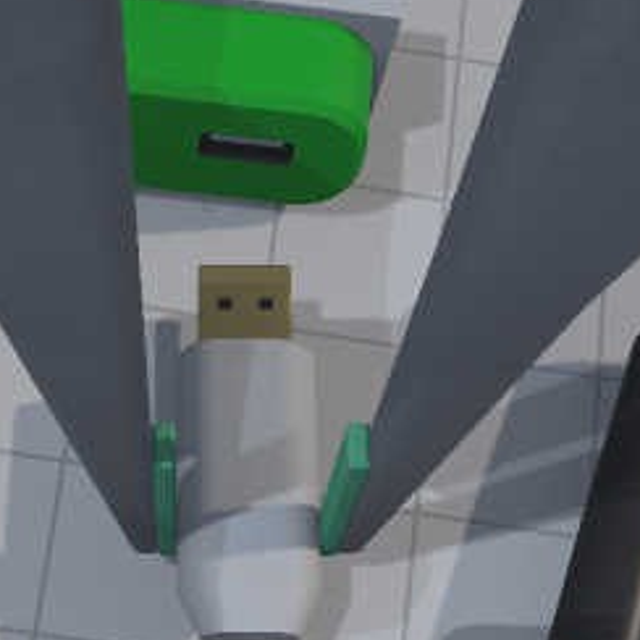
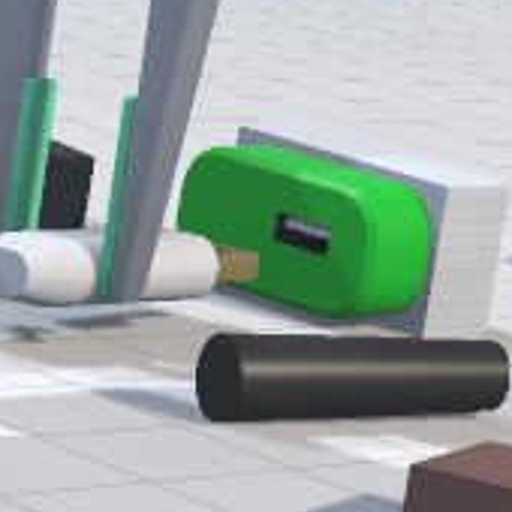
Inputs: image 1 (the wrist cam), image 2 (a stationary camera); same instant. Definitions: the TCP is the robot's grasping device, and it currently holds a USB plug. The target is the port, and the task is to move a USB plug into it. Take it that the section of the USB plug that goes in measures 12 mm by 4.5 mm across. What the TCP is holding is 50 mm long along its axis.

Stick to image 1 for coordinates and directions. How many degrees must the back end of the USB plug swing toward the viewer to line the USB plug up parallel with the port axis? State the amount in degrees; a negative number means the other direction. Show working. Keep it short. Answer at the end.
If it were straight, the USB plug would be seen about 60° from end-on
It's seen about 59° from end-on
Its back end leans 60 - 59 = 1° toward the viewer, so its tip points away from the viewer
=> -1

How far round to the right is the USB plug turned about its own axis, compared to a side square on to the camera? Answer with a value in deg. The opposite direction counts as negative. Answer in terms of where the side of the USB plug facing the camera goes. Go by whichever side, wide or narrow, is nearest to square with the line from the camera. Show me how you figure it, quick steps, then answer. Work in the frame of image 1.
Across its tip, its midline runs from (198, 273) to (289, 273)
Square to the camera, that would run from (198, 274) to (289, 271)
So it's rolled about 3° to the right
=> +3

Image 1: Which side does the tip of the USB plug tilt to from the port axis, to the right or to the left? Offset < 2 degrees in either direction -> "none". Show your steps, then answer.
Tip at (243, 273)
30 mm back along its center line: (247, 487)
If it were straight, that would be at (224, 487)
The difference has a component of 22.1 px to the right
At about 7.95 px/mm, that's 22.1 / 7.95 = 2.8 mm
Its back end leans asin(2.8 / 30) = 5° that way, so its tip points to the left
=> Left

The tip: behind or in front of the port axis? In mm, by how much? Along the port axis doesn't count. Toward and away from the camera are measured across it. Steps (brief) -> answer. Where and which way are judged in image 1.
Image 1: tip at (243, 273), port at (245, 149)
Image 2: tip at (230, 260), port at (302, 234)
Let g be the gap along the axis, d the offset away from image 1's camera, and s the offset to the right in image 1
s ≈ 1.2 mm
In image 1 it looks 15.0 mm out along the axis: 0.82 g + 0.58 d = 15.0
In image 2 it looks 3.8 mm across the axis (down is positive): 0.98 d + 0.19 s = 3.8
Solving: g = 15.7 mm, d = 3.6 mm
=> Behind, 3.6 mm

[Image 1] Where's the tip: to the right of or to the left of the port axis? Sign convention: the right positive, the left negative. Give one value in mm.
+1.2

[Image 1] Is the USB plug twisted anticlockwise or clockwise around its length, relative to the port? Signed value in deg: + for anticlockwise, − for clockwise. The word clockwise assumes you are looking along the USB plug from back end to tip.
+3
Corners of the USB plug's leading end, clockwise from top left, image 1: (198, 263), (290, 264), (287, 282), (198, 282)
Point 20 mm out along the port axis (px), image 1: (233, 286)
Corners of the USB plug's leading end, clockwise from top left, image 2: (203, 240), (260, 252), (257, 280), (199, 268)
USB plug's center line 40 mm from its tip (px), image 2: (45, 268)
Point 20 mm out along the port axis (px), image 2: (207, 237)
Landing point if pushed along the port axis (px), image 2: (304, 257)
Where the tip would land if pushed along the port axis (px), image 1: (253, 167)

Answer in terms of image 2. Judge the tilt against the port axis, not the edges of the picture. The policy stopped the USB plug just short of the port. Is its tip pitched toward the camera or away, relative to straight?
Its tip is pitched away from the camera.

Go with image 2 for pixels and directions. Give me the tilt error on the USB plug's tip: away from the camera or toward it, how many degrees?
Away from the camera, 5°
